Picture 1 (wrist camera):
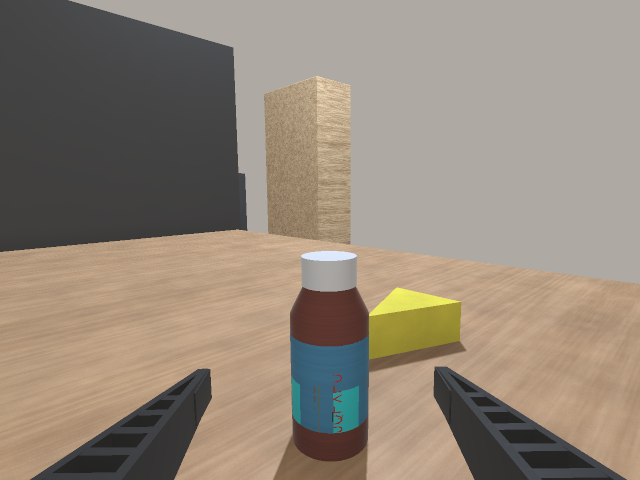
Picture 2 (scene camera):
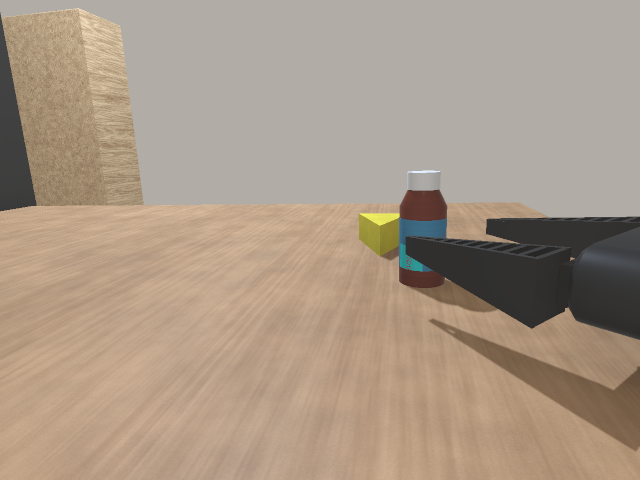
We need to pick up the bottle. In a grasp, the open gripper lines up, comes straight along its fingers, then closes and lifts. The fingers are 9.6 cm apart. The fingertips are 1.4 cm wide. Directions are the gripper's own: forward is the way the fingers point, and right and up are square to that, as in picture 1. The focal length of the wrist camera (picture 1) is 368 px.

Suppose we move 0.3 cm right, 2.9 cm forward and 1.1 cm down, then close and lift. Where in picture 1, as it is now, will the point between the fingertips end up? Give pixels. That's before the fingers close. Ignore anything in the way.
[327, 373]

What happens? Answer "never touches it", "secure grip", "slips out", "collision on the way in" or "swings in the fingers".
secure grip

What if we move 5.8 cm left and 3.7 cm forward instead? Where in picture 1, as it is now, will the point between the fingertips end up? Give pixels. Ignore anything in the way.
[212, 347]

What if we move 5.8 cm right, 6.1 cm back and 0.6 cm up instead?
[540, 477]
